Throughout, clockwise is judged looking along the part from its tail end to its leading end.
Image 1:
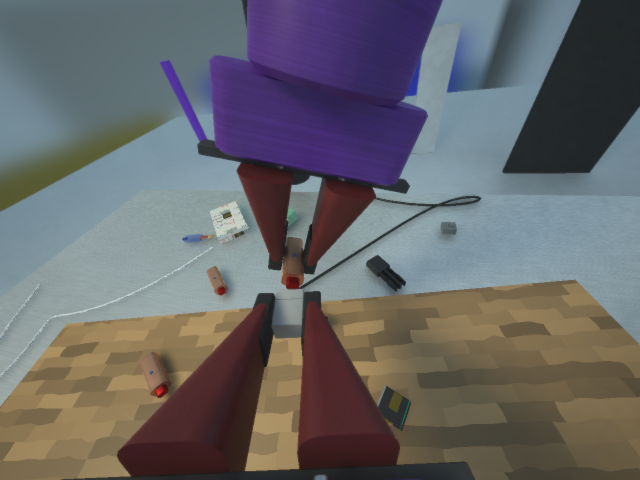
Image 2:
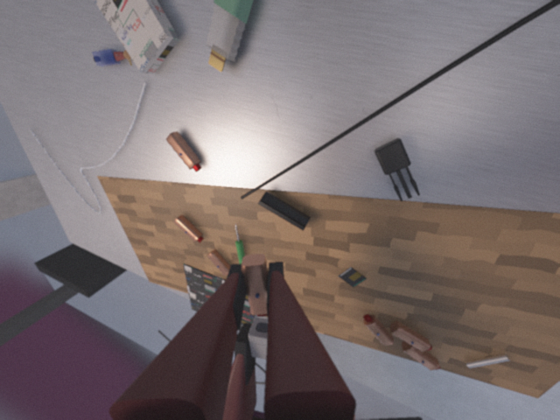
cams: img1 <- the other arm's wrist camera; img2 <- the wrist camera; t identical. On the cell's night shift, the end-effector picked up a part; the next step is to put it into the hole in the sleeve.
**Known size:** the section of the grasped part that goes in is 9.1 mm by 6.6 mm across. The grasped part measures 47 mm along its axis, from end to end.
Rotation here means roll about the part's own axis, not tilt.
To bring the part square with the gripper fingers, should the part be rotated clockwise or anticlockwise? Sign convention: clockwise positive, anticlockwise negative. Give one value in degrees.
0
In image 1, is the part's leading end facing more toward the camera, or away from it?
Toward
